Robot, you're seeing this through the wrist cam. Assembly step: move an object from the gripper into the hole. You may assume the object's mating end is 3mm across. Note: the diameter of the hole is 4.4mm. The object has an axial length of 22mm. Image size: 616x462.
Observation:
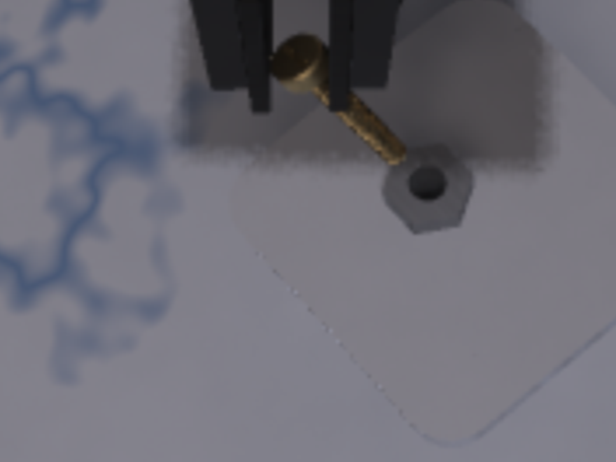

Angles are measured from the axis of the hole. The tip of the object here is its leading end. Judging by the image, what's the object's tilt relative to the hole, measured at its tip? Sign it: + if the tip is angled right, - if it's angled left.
19°
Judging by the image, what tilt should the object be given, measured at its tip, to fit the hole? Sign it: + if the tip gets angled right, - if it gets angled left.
-19°
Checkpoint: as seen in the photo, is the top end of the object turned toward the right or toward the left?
left
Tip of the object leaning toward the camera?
Yes
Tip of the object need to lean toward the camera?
No
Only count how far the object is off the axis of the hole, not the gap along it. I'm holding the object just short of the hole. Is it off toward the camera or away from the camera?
It's off away from the camera.
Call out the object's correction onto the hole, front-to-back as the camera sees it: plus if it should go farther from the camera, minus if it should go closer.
-3.1 mm
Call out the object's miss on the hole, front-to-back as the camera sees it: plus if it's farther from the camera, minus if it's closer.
+3.1 mm
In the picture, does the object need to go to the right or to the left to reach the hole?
It needs to go to the right.
